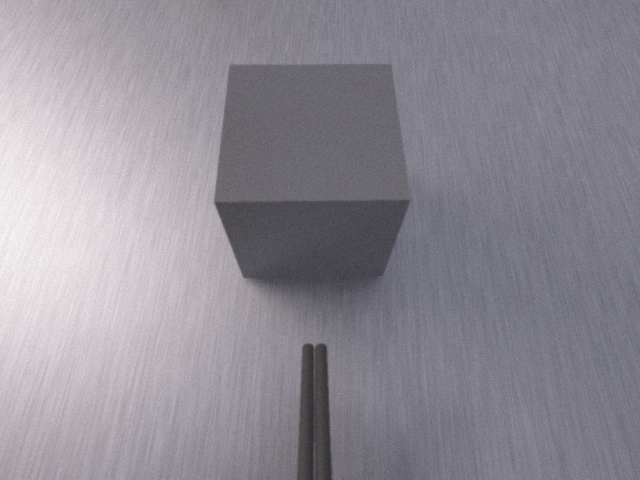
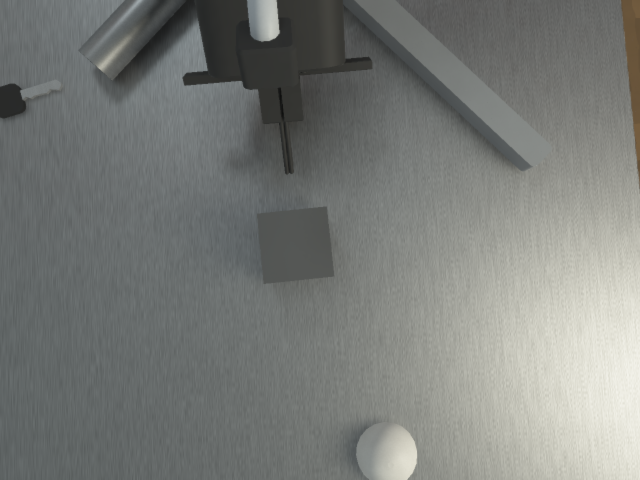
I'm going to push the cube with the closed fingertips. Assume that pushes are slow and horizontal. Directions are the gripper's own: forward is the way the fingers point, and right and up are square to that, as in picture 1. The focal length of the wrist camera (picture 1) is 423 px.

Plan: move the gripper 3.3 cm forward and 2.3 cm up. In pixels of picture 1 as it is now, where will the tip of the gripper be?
(314, 234)

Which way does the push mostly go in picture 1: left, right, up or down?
up

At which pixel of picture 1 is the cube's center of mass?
(312, 178)

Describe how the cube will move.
It slides along with almost no turn.

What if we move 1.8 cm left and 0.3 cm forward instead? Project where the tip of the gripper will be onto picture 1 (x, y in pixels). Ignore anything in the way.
(249, 359)

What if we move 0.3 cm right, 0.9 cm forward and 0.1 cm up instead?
(326, 340)
